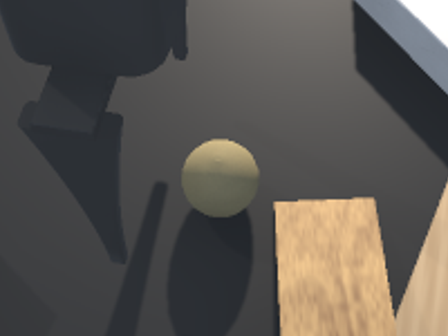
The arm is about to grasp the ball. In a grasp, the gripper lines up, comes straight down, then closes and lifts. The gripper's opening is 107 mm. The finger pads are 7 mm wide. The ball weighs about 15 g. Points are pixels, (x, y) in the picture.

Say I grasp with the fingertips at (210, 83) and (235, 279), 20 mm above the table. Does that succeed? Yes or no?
Yes
